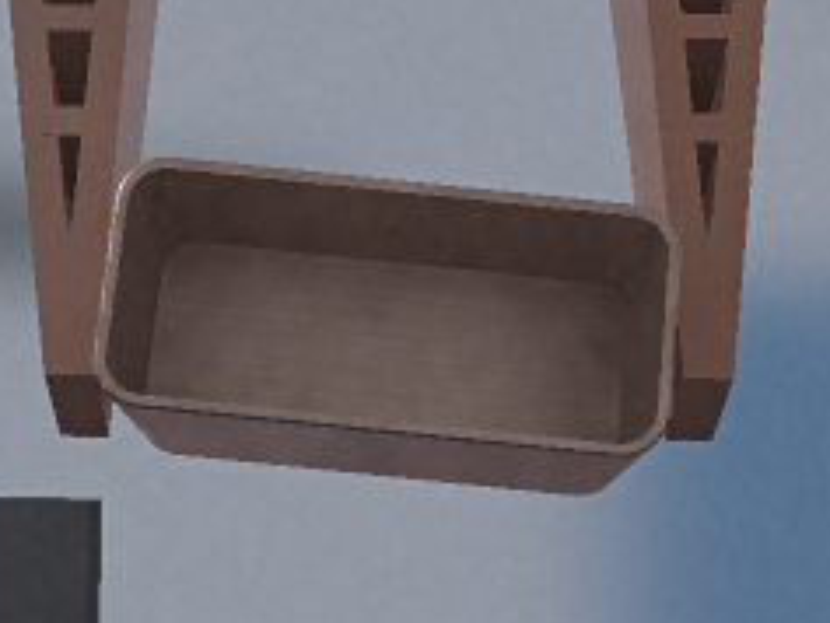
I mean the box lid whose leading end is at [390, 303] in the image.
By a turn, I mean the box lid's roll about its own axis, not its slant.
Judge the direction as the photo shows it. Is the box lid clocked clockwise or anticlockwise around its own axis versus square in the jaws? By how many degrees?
Clockwise, 6 degrees
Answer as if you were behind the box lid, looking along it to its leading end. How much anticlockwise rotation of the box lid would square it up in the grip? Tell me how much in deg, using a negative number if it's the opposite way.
-6
